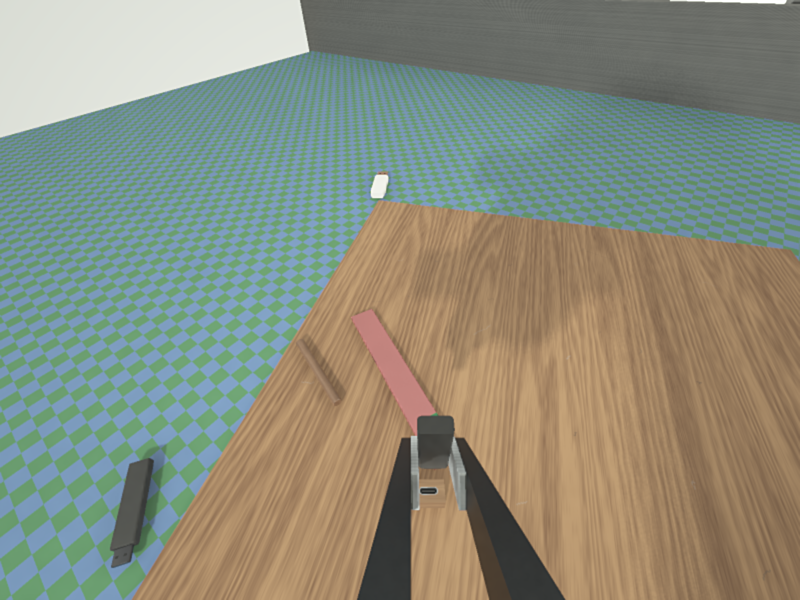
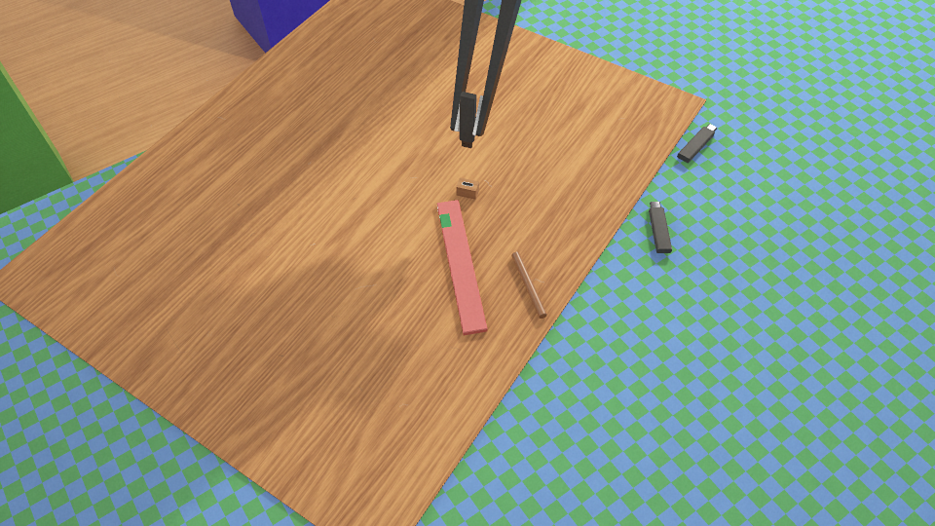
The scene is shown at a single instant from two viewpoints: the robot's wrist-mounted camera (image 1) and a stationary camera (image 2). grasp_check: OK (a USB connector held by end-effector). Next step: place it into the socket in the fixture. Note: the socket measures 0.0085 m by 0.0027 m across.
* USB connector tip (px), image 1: [432, 465]
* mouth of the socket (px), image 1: [428, 490]
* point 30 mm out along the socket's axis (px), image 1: [430, 470]
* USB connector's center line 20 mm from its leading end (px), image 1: [433, 451]
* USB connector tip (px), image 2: [466, 146]
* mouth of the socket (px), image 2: [467, 184]
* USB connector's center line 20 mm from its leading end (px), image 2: [467, 125]
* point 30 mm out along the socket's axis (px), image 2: [467, 157]
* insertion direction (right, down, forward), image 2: [0.02, 0.58, 0.81]
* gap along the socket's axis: 40.3 mm
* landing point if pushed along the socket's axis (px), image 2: [467, 182]
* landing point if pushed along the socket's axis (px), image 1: [429, 494]
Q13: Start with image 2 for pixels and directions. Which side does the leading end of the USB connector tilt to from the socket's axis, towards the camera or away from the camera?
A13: towards
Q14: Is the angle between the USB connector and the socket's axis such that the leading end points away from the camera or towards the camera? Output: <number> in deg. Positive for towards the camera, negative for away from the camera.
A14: 4
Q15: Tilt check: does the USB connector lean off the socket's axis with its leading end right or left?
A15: left
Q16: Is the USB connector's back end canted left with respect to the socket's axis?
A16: no
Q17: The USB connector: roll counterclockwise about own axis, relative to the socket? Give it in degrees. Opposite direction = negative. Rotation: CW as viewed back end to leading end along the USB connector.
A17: -1
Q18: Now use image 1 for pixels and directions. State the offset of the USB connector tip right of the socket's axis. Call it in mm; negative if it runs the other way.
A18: 0.5
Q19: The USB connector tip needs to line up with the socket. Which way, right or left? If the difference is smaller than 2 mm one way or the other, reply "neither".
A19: neither
